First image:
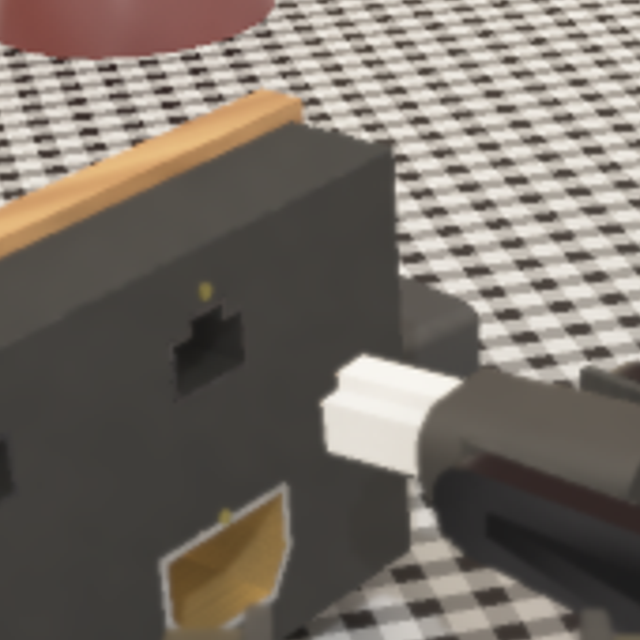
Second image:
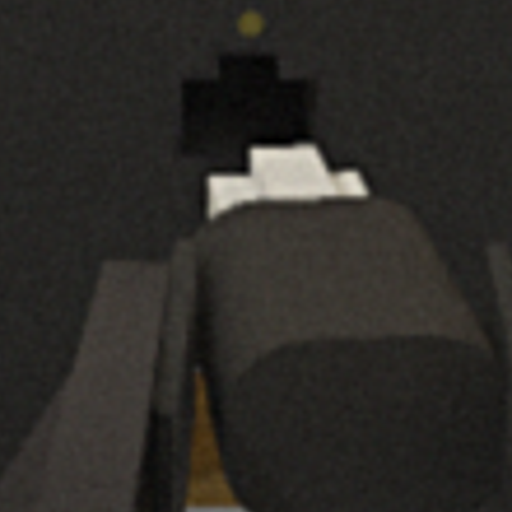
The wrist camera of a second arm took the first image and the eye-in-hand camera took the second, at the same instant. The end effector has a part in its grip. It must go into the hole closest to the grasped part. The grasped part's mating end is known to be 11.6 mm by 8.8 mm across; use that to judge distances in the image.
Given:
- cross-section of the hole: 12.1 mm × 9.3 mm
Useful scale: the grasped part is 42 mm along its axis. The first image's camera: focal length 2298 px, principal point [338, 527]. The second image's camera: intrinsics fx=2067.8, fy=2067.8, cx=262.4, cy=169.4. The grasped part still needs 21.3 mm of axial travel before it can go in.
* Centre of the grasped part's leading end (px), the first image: [352, 405]
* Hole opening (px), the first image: [209, 354]
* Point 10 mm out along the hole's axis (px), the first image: [270, 375]
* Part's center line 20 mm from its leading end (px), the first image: [494, 442]
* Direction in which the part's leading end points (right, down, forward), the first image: [-0.80, -0.24, 0.54]
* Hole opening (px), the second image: [248, 116]
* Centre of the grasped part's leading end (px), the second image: [282, 213]
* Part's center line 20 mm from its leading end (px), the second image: [317, 303]
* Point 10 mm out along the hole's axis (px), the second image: [253, 151]
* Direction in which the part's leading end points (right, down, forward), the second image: [-0.11, -0.29, 0.95]
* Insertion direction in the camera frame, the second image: [-0.05, -0.32, 0.95]
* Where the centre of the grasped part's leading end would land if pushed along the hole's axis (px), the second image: [268, 132]
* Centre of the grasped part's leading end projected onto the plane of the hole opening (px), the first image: [220, 360]
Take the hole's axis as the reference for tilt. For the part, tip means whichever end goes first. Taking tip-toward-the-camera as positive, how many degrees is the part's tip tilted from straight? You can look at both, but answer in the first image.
2.2 degrees
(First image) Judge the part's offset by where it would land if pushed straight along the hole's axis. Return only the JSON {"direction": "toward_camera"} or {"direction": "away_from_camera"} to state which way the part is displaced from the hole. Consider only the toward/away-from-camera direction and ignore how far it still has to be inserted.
{"direction": "away_from_camera"}
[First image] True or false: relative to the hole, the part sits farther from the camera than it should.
True
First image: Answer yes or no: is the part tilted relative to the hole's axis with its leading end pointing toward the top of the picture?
No
